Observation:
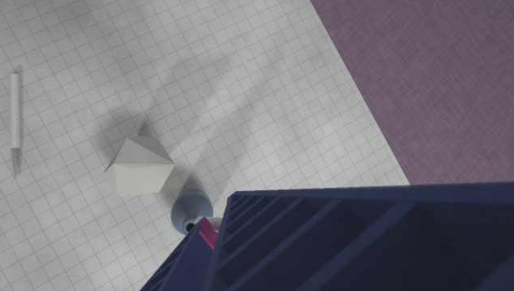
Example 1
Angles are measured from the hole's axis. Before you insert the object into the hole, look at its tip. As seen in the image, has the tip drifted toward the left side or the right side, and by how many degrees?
The left side, 10.7 degrees
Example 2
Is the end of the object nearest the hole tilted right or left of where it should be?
left
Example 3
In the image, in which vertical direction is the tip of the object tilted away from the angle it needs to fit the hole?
Down
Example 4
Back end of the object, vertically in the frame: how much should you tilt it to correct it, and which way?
8.6°, down
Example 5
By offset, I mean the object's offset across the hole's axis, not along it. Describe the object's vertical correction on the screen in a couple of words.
Move it down
